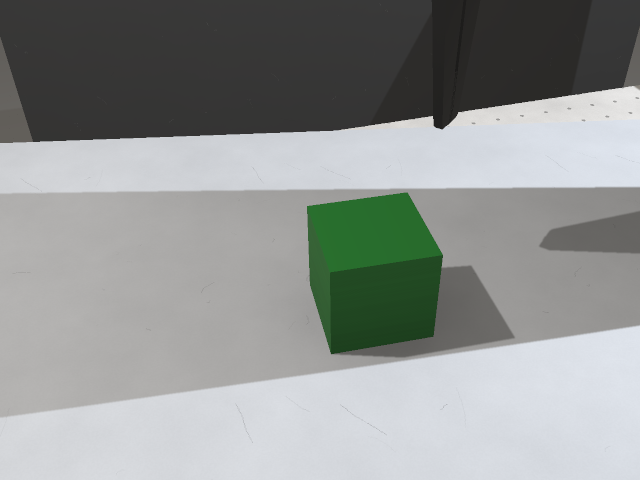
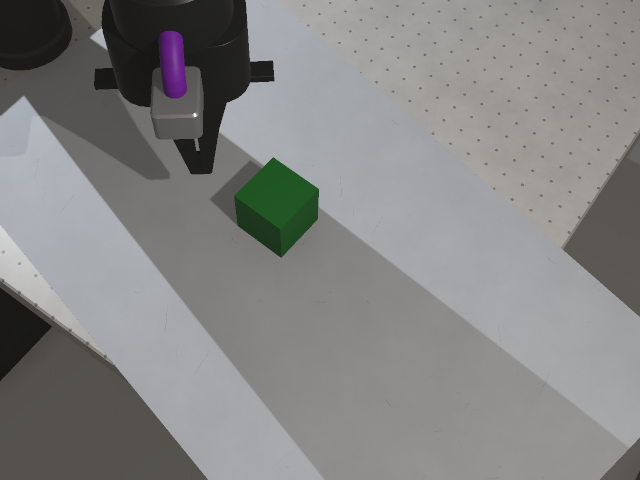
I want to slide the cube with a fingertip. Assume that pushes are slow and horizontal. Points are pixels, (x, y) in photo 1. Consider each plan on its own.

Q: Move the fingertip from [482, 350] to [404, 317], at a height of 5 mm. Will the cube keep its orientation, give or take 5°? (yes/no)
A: yes

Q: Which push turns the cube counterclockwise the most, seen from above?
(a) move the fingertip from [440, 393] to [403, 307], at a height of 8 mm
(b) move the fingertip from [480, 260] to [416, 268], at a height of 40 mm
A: (a)
